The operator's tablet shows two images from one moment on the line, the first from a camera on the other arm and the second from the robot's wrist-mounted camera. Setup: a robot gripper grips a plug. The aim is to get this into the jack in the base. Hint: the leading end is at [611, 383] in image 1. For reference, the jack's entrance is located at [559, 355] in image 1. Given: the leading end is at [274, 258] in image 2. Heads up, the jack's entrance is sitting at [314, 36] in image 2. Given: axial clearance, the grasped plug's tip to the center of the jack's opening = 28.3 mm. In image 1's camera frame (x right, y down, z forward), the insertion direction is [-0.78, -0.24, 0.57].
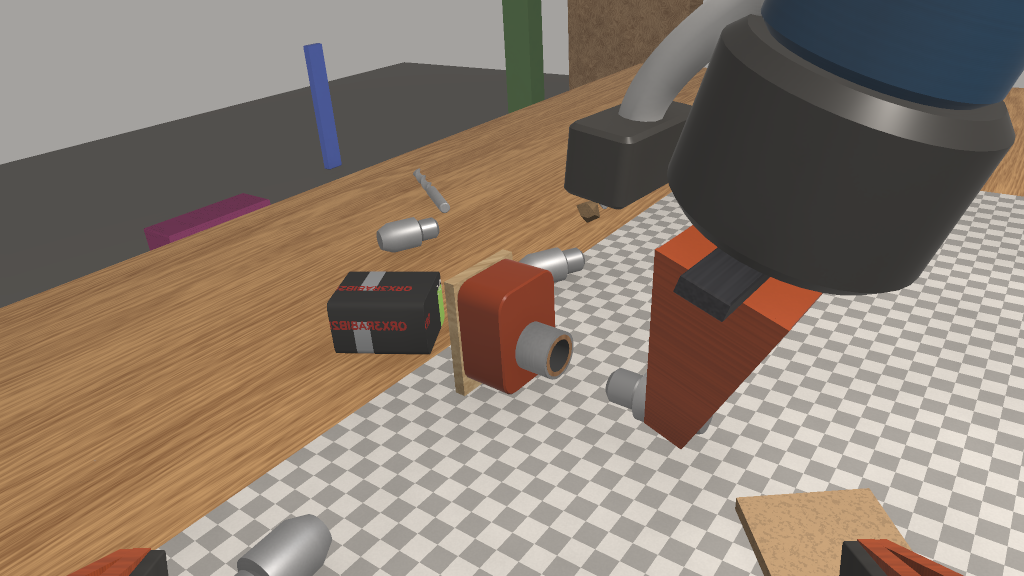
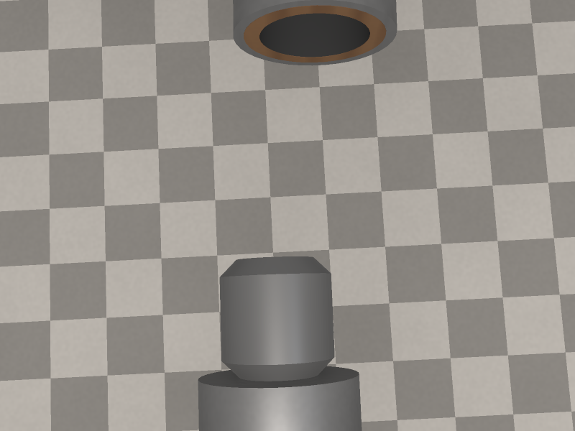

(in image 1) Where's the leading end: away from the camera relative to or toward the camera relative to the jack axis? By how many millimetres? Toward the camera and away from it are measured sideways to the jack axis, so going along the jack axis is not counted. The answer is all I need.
toward, 4.3 mm
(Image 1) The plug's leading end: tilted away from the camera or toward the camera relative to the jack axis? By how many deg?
toward, 1°
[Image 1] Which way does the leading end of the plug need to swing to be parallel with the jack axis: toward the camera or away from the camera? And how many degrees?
away, 1°
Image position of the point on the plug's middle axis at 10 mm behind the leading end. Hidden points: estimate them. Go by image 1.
[634, 391]
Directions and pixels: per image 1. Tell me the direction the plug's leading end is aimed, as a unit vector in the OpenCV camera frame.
[-0.80, -0.24, 0.55]
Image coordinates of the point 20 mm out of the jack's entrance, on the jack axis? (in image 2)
[317, 191]
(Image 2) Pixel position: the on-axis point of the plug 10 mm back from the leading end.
[277, 341]
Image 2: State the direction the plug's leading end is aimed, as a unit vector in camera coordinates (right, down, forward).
[-0.04, -0.99, 0.11]
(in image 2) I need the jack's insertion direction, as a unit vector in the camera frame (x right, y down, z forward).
[-0.01, -0.99, 0.12]
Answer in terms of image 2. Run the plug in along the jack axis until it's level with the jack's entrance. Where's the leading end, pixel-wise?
[272, 37]
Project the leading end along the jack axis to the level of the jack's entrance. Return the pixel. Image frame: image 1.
[551, 361]
